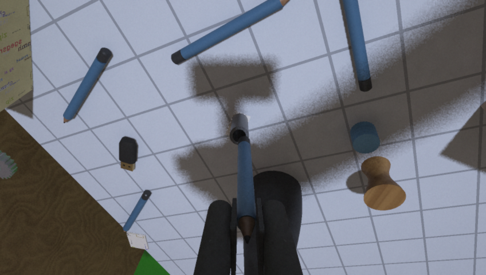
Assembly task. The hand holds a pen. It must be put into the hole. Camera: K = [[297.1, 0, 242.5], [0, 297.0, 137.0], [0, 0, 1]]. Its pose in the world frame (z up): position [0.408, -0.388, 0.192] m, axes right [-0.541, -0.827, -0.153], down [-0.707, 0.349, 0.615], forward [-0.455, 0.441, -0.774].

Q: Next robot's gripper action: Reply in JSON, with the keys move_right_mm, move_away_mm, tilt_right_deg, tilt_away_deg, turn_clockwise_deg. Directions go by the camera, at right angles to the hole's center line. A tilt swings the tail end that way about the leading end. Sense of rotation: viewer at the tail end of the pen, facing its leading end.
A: {"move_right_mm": -3.2, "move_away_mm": -3.4, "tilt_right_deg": -1, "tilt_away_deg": -6, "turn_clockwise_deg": 0}

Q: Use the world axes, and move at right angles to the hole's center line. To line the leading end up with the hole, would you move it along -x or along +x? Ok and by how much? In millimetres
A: +x, 4.4 mm

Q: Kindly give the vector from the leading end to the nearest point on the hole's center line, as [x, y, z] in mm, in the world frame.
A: [4.4, 1.0, -0.8]

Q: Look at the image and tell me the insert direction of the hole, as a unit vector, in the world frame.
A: [-0.24, 0.33, -0.91]

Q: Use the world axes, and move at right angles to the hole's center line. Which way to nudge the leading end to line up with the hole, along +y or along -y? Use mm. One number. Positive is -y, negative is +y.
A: -1.0

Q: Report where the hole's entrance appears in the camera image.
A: x=239, y=135

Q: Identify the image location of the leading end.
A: x=244, y=141

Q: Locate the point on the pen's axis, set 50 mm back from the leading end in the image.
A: x=245, y=180

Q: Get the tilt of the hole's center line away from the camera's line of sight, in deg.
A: 16°

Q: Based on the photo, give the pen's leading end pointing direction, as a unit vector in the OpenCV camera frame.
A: [-0.01, -0.38, 0.93]

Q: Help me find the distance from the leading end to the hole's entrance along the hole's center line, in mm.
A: 0.5 mm

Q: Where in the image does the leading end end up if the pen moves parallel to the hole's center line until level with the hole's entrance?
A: x=244, y=140
